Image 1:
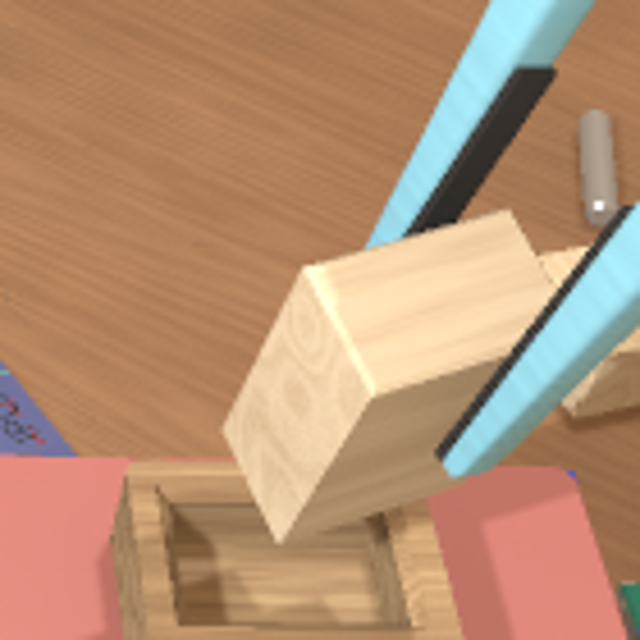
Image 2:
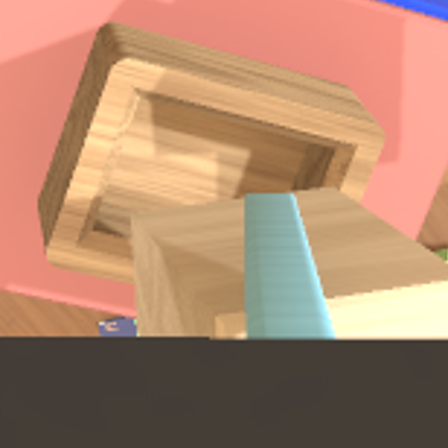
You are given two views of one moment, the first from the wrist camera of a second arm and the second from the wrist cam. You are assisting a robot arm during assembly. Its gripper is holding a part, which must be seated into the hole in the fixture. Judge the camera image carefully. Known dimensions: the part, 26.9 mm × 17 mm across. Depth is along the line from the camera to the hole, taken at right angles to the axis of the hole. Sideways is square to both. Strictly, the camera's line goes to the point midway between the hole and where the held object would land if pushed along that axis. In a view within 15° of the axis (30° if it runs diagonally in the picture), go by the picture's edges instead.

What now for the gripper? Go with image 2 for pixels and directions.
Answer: Tilt the part's rear end 9° left and 11° to the far side, pivoting on its leading end. Twist it 20° clockwise, as seen from its rear end. Move the part 1.6 mm right. Then guide it straight in.
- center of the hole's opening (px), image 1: (291, 553)
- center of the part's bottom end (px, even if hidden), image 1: (341, 459)
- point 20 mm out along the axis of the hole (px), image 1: (327, 455)
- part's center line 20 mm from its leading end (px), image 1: (390, 381)
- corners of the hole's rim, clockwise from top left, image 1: (170, 492), (386, 496), (416, 616), (190, 614)
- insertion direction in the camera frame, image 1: [-0.13, 0.61, 0.78]
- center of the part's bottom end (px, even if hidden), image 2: (235, 264)
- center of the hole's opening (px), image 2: (218, 195)
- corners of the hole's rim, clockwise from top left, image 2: (141, 103), (340, 154), (289, 281), (93, 237)
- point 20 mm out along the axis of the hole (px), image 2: (252, 270)
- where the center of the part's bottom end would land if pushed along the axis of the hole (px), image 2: (204, 192)
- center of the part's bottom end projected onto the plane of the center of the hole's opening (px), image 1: (306, 553)
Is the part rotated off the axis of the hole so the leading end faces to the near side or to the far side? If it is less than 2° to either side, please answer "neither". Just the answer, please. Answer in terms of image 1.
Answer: far side
